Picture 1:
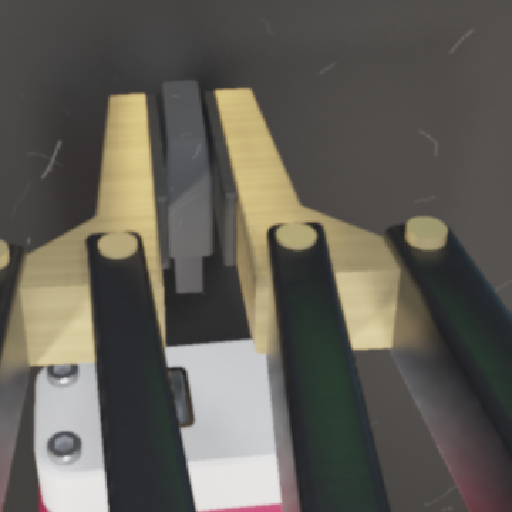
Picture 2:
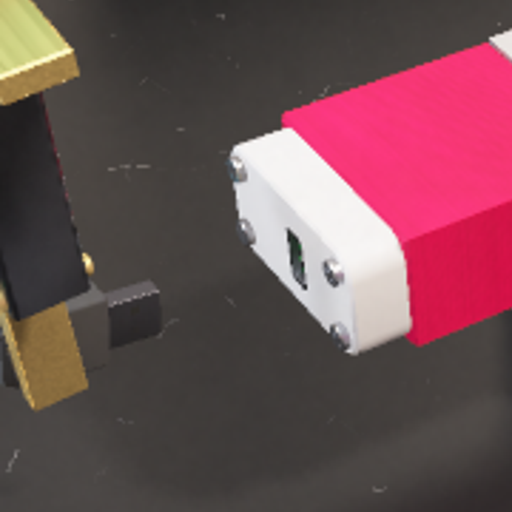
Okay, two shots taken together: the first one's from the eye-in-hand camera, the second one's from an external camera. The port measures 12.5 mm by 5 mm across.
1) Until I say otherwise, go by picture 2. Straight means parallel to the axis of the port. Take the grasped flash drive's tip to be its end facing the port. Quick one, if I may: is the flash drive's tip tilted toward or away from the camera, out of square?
Away
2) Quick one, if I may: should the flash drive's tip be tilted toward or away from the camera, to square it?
Toward
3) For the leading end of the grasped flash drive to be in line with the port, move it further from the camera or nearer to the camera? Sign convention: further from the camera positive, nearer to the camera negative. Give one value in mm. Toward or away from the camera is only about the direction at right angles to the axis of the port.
-3.4
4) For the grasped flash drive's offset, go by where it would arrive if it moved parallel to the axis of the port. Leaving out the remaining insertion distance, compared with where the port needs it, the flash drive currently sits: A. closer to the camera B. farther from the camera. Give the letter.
B
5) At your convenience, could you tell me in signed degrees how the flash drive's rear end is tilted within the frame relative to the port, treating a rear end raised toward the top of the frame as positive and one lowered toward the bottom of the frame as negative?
+4°
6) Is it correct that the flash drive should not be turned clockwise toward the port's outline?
Yes
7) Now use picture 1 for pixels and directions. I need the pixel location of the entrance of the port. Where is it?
(172, 396)
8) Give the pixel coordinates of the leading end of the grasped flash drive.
(187, 266)
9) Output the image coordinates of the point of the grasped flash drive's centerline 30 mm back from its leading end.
(183, 133)
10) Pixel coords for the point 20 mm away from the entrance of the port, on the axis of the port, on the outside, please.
(169, 321)
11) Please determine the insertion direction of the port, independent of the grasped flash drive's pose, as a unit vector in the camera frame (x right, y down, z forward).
[0.06, 0.83, 0.56]
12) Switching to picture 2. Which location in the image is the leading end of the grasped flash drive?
(155, 306)
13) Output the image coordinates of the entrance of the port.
(296, 259)
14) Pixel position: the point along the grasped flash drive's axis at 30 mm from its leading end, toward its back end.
(19, 348)
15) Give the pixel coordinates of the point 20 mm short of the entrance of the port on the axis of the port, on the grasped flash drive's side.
(212, 291)
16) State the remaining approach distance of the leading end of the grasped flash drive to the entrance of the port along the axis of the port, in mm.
31.5 mm
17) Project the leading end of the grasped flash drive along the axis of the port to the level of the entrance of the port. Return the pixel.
(289, 255)
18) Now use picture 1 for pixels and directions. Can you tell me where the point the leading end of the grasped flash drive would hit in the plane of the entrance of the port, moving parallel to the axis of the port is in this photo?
(189, 390)
